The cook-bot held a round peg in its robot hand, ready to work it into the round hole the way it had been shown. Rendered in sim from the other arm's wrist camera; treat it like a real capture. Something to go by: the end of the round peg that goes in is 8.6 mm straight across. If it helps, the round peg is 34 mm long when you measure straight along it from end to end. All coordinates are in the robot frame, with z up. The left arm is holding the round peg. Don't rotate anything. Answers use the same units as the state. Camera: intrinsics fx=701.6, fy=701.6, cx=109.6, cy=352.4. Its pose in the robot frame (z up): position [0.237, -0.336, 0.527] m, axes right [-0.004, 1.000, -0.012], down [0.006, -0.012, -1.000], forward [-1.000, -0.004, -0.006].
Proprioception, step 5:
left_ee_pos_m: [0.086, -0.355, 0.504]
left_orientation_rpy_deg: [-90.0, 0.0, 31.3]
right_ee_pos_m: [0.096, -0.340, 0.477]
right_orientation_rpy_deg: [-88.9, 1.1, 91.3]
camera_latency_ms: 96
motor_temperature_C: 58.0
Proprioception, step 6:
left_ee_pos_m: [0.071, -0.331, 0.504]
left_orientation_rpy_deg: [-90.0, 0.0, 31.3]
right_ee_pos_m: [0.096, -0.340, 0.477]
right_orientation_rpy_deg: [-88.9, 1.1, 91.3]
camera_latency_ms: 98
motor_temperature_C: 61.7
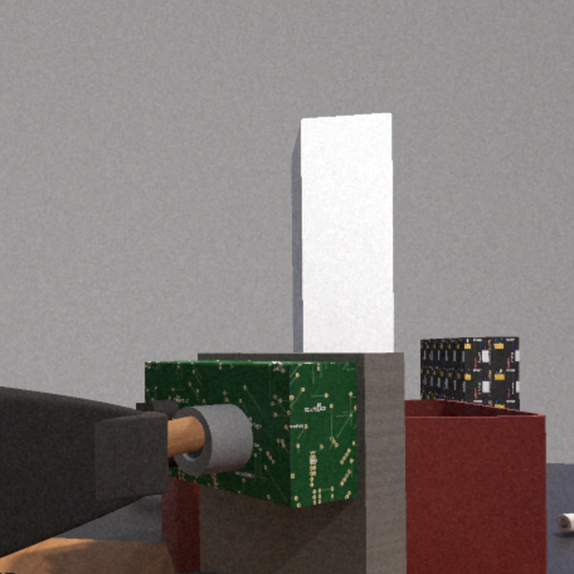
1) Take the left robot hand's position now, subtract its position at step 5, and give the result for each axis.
[-0.015, 0.024, 0.000]
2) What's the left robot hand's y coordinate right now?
-0.331
